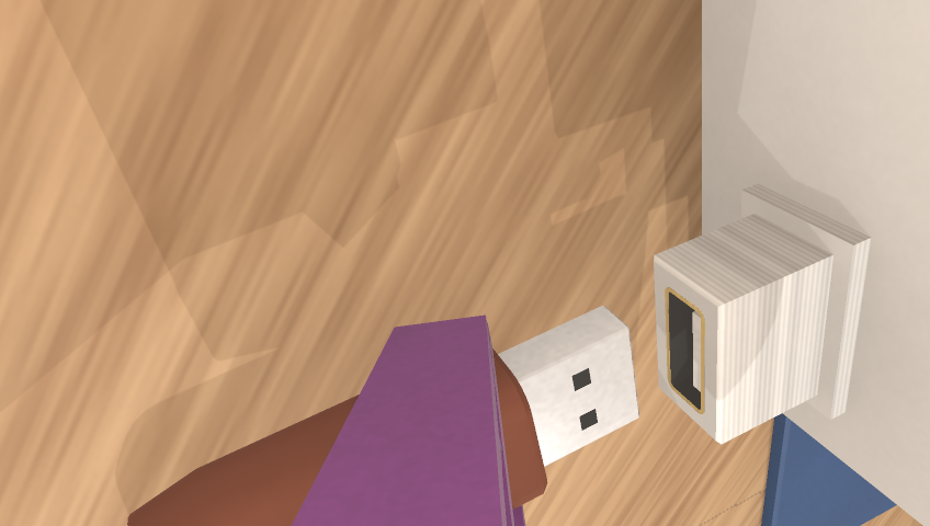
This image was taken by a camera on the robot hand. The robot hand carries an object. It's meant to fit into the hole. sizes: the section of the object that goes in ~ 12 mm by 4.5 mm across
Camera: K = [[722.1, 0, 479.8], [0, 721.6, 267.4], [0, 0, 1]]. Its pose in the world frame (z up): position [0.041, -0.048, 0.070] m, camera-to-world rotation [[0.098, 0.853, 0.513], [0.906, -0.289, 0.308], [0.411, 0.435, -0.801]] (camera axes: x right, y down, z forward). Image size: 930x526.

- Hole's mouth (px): (685, 352)
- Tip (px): (622, 362)
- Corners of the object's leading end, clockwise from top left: (603, 303), (630, 326), (641, 418), (616, 392)
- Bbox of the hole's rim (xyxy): [668, 289, 701, 411]
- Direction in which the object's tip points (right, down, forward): [0.89, -0.38, 0.24]
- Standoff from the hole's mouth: 6.5 mm
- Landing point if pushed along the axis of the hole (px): (677, 337)
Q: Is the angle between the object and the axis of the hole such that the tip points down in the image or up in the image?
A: Up
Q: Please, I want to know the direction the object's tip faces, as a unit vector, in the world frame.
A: [-0.12, 0.99, 0.01]
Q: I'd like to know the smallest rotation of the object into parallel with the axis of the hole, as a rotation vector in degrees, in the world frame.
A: [0, 0, -3]
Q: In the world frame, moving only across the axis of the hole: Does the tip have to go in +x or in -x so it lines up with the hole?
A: +x
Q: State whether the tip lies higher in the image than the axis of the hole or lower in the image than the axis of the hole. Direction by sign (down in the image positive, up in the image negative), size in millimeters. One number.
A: -1.6
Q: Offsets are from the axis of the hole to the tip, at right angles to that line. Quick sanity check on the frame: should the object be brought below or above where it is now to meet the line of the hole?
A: Below
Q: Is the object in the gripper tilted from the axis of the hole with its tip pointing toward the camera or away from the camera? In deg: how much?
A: Toward, 2 degrees
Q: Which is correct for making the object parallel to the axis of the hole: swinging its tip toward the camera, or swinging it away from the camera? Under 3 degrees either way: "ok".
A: ok
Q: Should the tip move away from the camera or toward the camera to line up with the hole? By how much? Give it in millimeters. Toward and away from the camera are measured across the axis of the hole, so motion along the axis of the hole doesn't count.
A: Toward, 0.1 mm
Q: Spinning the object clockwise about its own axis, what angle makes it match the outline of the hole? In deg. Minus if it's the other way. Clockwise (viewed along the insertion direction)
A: 0
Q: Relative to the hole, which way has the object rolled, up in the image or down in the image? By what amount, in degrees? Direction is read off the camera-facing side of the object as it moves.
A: 0 degrees
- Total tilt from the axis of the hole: 3 degrees
